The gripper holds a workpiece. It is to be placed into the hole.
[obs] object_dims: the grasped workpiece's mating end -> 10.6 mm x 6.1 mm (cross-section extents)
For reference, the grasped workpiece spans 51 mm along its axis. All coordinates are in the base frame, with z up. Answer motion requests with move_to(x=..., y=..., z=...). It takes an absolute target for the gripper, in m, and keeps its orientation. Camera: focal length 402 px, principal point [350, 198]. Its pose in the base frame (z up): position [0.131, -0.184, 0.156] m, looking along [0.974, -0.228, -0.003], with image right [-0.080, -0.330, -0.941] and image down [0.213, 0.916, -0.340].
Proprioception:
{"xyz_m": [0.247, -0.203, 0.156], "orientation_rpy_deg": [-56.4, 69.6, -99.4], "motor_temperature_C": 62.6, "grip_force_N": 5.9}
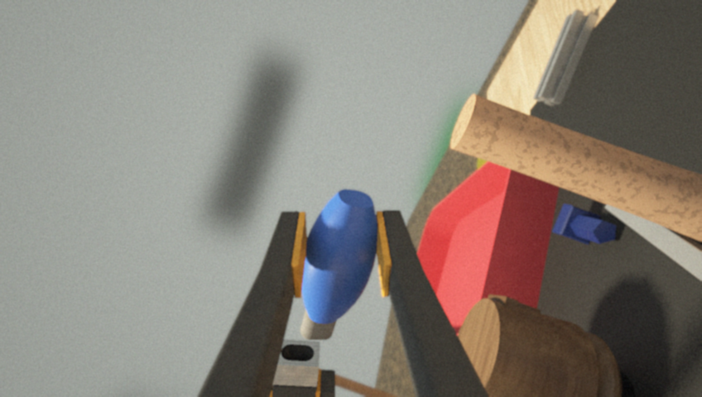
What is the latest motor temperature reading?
62.6 C
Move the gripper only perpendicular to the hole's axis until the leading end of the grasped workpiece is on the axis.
move_to(x=0.249, y=-0.204, z=0.162)
